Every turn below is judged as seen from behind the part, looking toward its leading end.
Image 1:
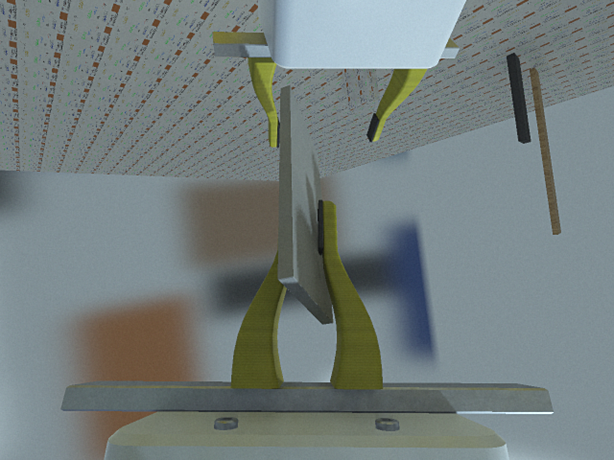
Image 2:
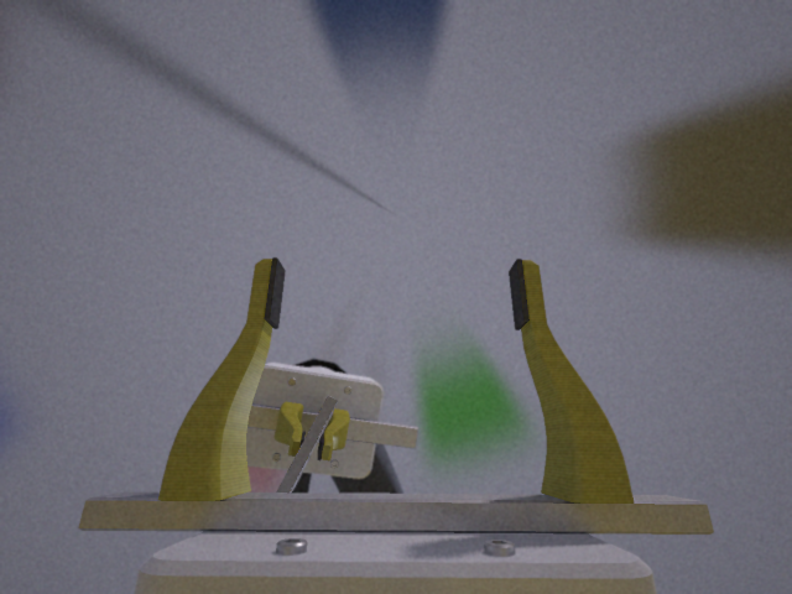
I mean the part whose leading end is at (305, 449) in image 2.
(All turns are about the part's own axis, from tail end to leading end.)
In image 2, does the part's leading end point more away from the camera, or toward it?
toward

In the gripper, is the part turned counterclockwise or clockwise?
counterclockwise

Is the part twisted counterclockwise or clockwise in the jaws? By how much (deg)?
18.6° counterclockwise
